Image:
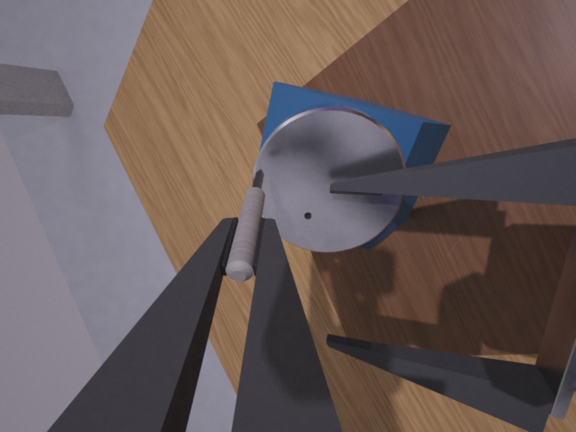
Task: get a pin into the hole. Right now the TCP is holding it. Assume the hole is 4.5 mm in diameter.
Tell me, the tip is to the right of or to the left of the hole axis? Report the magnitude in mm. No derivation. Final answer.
31 mm left
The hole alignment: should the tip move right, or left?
Right
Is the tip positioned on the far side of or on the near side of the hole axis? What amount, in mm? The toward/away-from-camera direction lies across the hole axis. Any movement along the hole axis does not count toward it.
25 mm to the near side
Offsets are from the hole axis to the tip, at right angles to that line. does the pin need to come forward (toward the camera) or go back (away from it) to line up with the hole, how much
back, 25 mm
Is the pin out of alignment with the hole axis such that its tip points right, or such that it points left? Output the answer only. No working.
Left
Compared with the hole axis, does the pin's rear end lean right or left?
Right
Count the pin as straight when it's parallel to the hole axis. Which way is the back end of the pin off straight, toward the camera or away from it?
Away from the camera, by 7.5°.
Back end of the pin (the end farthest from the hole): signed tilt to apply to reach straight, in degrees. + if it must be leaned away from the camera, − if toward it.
-7.5°
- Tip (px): (260, 169)
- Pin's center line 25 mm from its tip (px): (255, 193)
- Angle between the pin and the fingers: 0.0°
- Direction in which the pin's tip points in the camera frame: [0.01, -0.55, 0.83]
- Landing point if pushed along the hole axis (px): (265, 161)
